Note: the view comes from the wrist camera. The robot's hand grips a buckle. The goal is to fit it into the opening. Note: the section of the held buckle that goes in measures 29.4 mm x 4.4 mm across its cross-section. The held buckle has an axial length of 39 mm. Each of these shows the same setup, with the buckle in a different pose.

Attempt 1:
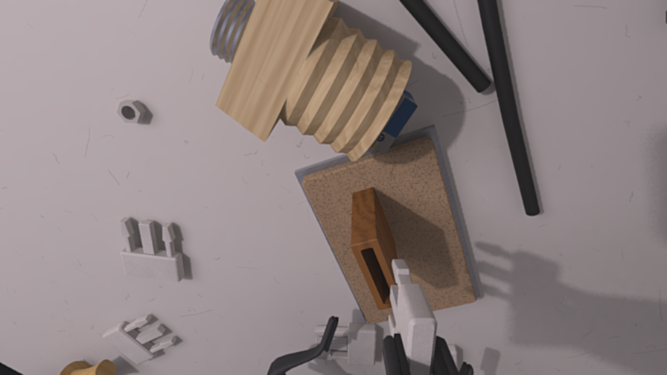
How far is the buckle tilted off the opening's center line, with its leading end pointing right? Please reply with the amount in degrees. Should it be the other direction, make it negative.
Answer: -5

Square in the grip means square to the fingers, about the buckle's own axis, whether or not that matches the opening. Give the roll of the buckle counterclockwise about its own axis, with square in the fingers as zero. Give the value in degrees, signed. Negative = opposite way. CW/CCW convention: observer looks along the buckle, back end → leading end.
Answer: 0

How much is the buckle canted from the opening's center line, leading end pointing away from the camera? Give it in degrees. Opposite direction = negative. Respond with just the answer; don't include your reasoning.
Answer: 11

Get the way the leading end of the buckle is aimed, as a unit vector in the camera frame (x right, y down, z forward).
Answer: [0.01, -0.29, 0.96]

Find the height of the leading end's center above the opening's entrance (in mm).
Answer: 9.0 mm

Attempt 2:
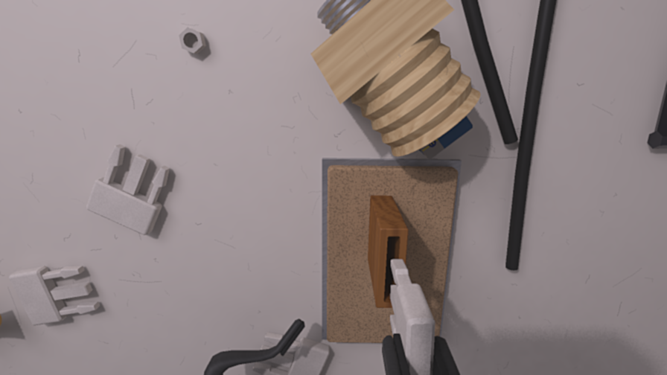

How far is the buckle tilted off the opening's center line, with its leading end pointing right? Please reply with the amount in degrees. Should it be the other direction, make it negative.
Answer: 0

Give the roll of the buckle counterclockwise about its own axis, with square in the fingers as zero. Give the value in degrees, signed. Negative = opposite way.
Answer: 3

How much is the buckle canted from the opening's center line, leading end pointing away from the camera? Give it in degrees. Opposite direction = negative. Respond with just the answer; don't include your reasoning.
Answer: 0

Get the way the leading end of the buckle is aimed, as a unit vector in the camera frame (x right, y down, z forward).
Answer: [0.01, -0.29, 0.96]

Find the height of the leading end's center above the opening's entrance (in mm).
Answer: 11.7 mm

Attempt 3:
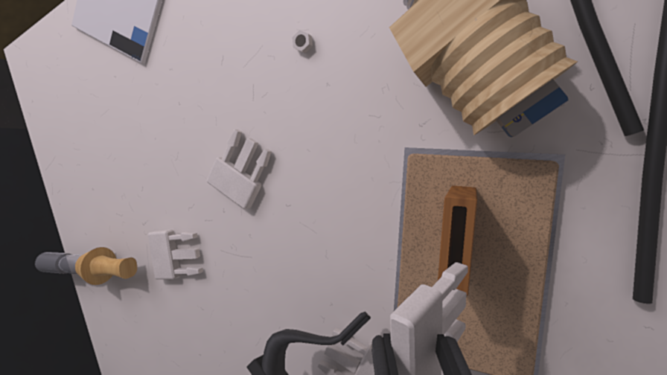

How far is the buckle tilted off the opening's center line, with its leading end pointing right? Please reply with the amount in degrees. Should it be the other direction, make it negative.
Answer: 20

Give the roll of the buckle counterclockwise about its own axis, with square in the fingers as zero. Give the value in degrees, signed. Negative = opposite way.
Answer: 7

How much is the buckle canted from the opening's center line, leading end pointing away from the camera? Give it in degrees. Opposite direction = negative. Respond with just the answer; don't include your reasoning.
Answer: -16

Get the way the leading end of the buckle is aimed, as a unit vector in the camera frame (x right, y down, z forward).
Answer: [0.66, -0.30, 0.68]

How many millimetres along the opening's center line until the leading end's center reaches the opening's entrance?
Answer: Can't tell exactly when looking along the axis: probably 0 to 13 mm. A side view would settle it.
